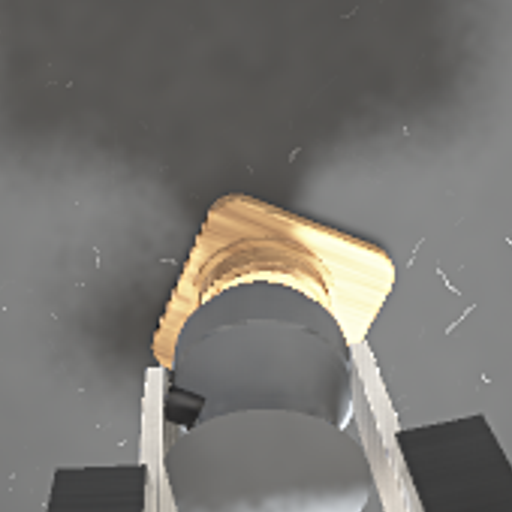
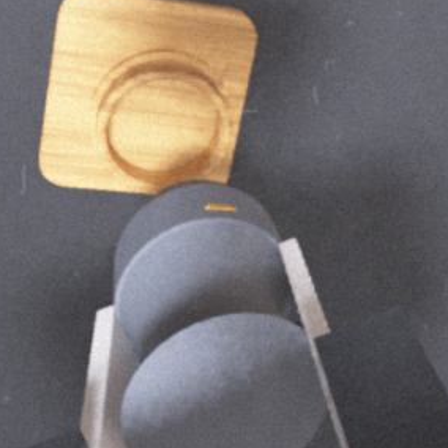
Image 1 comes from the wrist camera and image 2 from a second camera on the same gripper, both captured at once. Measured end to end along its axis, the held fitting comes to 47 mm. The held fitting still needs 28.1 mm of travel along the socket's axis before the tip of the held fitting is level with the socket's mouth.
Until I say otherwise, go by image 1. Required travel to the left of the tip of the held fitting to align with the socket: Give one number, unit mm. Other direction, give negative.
-1.2
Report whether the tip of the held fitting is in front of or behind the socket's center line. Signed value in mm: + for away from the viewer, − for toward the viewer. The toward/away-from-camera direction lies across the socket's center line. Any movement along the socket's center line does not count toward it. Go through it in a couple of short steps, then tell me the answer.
Image 1: leading end at [261, 337], socket at [265, 324]
Image 2: leading end at [193, 235], socket at [164, 134]
Let g be the gap along the axis, d the offset away from image 1's camera, and s the offset to the right in image 1
s ≈ -1.2 mm
In image 1 it looks 2.9 mm out along the axis: 0.52 g + 0.85 d + 0.01 s = 2.9
In image 2 it looks 24.0 mm out along the axis: 0.43 g - 0.89 d + 0.15 s = 24.0
Solving: g = 27.9 mm, d = -13.7 mm
Final answer: -13.7
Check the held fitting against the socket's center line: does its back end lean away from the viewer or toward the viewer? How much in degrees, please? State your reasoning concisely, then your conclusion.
If it were straight, the held fitting would be seen about 32° from end-on
It's seen about 32° from end-on
Its back end leans 32 - 32 = 0°
Final answer: 0°
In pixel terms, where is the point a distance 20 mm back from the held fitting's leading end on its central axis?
[262, 391]
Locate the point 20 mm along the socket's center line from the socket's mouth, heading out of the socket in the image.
[268, 366]
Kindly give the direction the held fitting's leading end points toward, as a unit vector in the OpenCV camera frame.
[-0.06, -0.21, 0.98]
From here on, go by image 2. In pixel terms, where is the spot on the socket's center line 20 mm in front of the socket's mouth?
[169, 170]
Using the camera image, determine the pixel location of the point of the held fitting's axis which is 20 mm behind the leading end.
[205, 291]
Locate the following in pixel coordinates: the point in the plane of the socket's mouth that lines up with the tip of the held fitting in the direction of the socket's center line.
[182, 176]
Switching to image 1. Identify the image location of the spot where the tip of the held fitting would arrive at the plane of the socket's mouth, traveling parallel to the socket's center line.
[257, 279]
